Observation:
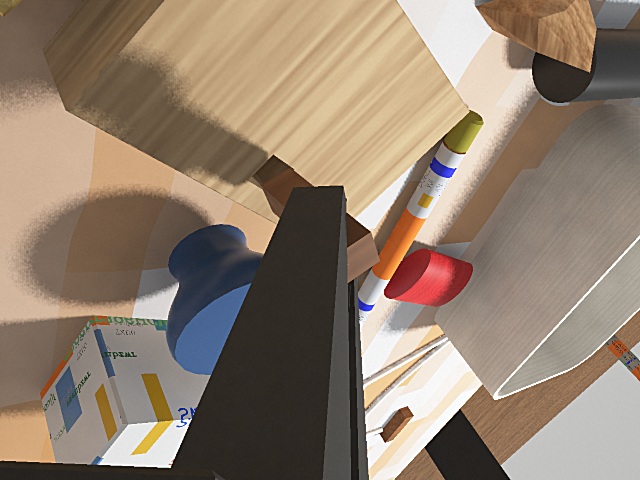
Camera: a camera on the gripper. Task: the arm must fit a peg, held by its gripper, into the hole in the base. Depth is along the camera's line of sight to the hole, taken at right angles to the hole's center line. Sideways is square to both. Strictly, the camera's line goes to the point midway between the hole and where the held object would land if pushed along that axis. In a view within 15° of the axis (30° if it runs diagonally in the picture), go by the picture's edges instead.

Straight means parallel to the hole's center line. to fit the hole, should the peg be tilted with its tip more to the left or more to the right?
right
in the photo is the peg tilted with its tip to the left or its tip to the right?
left
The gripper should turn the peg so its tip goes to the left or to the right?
So the tip goes to the right.
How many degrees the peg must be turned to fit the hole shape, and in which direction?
26.5° counterclockwise
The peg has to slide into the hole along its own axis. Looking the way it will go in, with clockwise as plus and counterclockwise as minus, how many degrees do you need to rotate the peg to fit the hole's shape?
-26.5°
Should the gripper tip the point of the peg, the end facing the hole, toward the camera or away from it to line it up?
Toward the camera
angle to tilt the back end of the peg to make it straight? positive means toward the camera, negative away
-12.9°
